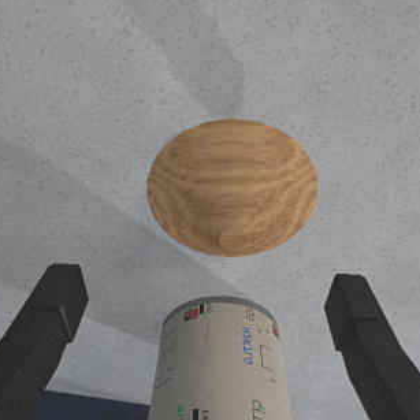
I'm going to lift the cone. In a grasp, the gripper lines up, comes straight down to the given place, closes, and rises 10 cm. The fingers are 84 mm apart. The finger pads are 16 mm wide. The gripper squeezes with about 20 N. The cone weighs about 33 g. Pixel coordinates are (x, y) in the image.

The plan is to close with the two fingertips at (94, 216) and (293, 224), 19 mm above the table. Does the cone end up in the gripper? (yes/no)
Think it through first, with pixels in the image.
Way in: clear.
The fingers overlap it by 10 mm from their tips.
They meet a corner or a slope.
That's too steep for friction to hold.
Answer: no
